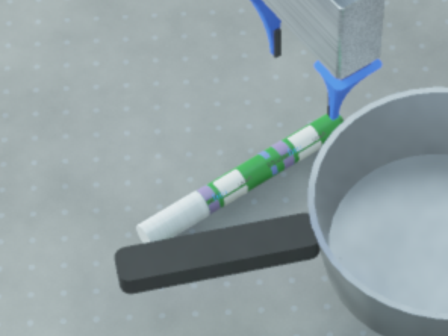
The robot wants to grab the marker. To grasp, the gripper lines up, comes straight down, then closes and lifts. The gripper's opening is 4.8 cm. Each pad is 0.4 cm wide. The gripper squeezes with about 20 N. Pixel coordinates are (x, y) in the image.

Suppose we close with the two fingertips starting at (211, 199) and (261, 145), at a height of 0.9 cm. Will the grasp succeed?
No
